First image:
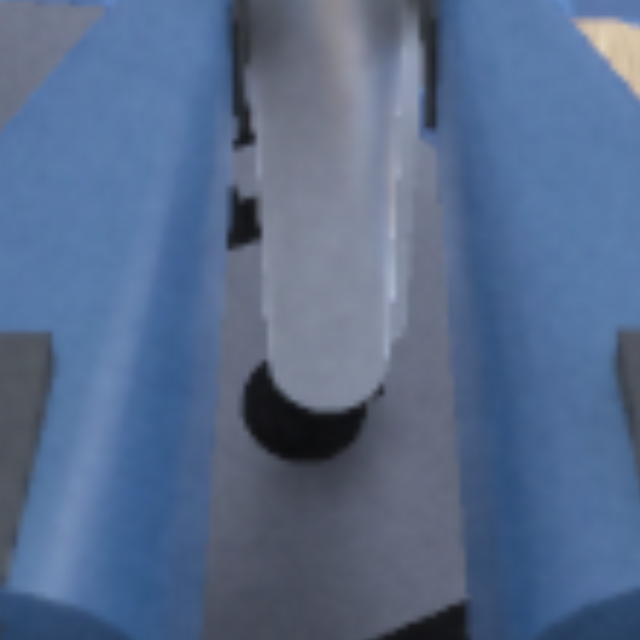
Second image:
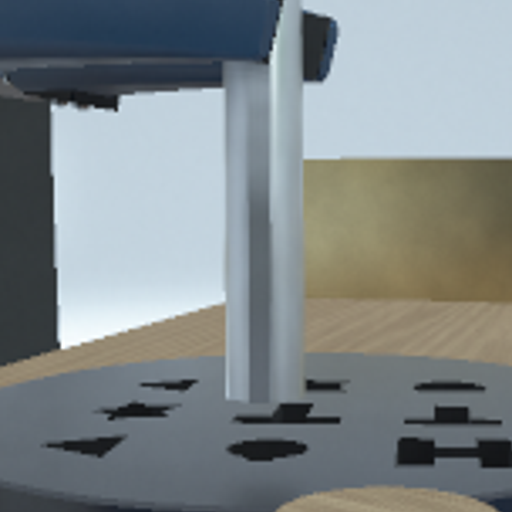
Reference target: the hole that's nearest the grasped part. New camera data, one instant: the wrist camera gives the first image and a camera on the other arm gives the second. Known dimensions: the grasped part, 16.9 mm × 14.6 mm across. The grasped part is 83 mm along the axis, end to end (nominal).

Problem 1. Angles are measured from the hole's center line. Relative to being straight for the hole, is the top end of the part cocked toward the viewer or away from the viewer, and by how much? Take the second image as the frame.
Away from the viewer, 4°
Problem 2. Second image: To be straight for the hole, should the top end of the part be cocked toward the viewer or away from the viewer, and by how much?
Toward the viewer, 4°
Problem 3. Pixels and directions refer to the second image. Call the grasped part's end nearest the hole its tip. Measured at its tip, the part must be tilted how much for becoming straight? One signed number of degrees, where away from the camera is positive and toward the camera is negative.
+4°
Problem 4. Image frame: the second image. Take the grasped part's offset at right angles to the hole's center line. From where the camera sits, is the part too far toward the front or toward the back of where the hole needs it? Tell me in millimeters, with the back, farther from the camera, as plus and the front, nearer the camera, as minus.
-2.7 mm
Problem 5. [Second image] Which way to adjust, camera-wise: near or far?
Far.
